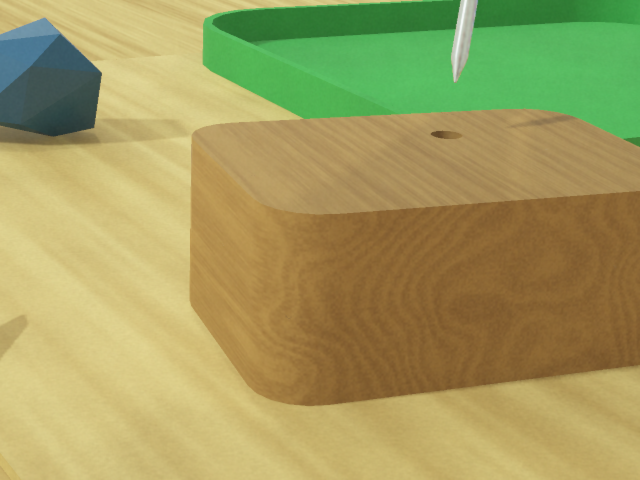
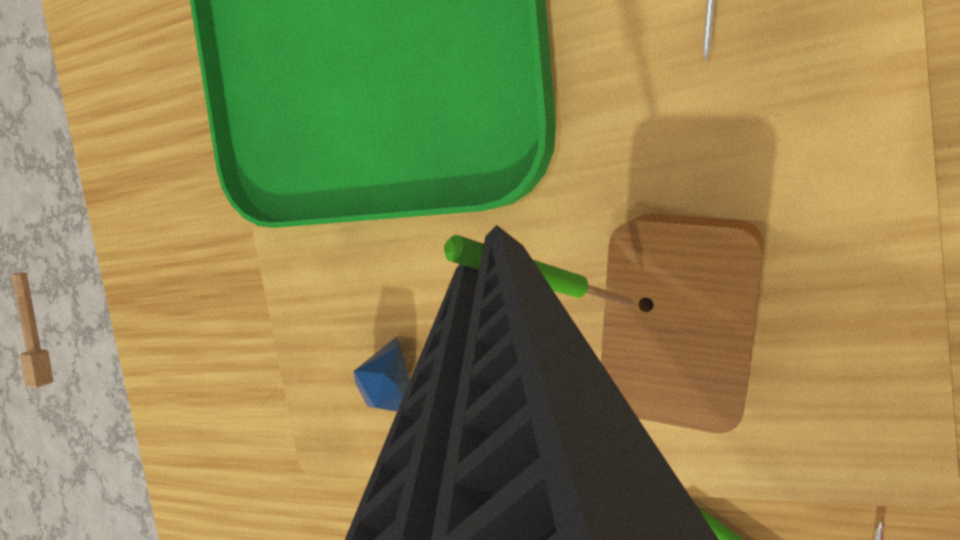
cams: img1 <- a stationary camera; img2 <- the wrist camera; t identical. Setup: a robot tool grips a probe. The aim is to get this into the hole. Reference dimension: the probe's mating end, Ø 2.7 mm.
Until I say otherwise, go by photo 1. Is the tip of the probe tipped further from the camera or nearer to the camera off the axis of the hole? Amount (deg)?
nearer, 31°
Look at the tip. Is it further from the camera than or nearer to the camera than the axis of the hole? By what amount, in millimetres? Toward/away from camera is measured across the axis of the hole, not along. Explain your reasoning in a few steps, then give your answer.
Photo 1: tip at [455, 82], hole at [446, 134]
Photo 2: tip at [635, 303], hole at [646, 304]
Let g be the gap along the axis, d the offset away from photo 1's camera, and s the offset to the right in photo 1
s ≈ 0.7 mm
In photo 1 it looks 8.3 mm out along the axis: 0.97 g + 0.25 d = 8.3
In photo 2 it looks -2.7 mm across the axis (right is positive): -0.99 d - 0.14 s = -2.7
Solving: g = 7.9 mm, d = 2.6 mm
Answer: further, 2.6 mm
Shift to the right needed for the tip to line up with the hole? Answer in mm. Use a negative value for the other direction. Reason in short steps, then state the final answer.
Tip at [455, 82], hole at [446, 134]
Gap along the axis ≈ 7.9 mm
Pushed straight in, it lands at [451, 131]
Its miss has a component of 4.4 px to the right
Scale that way ≈ 6.27 px/mm
Offset = 4.4 / 6.27 = 0.7 mm
Answer: -0.7
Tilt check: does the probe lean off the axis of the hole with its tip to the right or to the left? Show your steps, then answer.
Tip at [455, 82]
10 mm back along its center line: [465, 23]
If it were straight, that would be at [460, 19]
The difference has a component of 5.7 px to the right
At about 6.34 px/mm, that's 5.7 / 6.34 = 0.9 mm
Its tail end leans asin(0.9 / 10) = 5° that way, so its tip points to the left
Answer: left
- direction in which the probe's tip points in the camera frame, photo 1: [-0.18, 0.96, -0.19]
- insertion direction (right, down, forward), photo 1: [-0.04, 0.94, 0.33]
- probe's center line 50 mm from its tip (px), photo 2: [530, 271]
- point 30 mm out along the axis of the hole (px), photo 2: [626, 326]
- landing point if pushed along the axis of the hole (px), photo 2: [640, 298]
